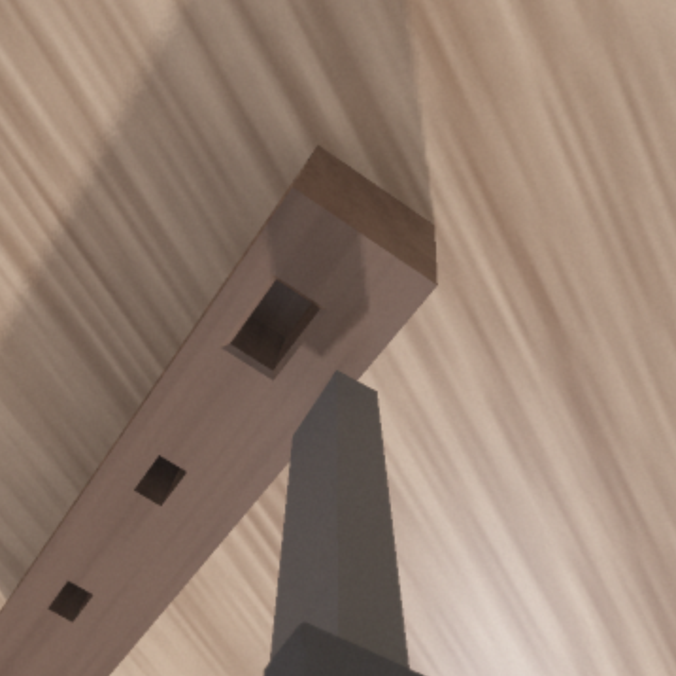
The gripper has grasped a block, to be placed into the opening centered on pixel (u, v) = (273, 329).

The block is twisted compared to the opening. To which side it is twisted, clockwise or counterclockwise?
Counterclockwise
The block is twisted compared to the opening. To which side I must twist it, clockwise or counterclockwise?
Clockwise
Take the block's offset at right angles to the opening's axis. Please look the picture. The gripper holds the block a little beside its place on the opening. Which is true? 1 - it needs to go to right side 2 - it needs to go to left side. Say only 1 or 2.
2
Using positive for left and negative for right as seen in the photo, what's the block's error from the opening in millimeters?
-15 mm
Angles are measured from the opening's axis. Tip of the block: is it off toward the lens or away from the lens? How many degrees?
Away from the lens, 6°
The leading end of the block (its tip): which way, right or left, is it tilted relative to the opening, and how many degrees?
Left, 5°
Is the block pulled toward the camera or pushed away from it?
pushed
